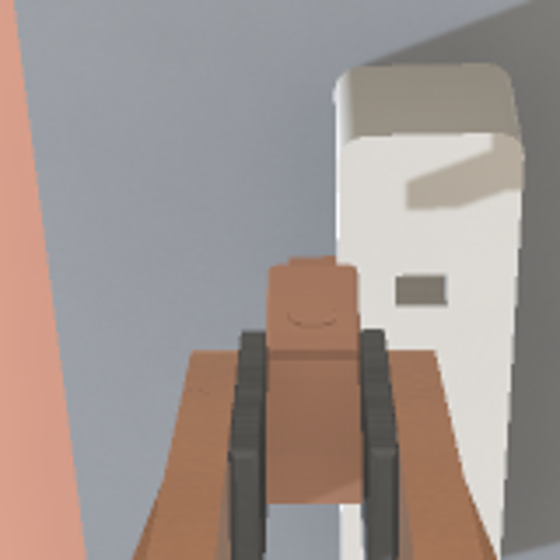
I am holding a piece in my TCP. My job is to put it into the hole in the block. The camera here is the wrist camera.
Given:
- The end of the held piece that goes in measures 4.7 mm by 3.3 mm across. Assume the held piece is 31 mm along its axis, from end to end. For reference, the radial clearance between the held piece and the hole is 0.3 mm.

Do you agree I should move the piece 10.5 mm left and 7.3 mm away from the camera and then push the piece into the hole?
No. That move goes the wrong way. Shift the piece 10.5 mm right and 7.3 mm away from the camera. Then slide it straight in.
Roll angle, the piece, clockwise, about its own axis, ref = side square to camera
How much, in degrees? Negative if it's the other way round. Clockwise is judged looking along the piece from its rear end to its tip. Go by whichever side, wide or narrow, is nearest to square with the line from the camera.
0
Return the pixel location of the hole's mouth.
[421, 290]
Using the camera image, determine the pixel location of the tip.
[312, 270]
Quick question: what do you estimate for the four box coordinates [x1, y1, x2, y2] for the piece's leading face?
[287, 255, 337, 284]
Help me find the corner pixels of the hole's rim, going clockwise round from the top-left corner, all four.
[395, 275], [448, 274], [447, 305], [395, 306]
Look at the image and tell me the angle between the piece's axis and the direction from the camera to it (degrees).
34°
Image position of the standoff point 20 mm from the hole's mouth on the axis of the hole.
[434, 420]
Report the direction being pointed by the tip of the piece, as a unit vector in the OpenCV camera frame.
[0.00, -0.61, 0.79]
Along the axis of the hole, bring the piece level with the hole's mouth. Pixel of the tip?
[311, 237]
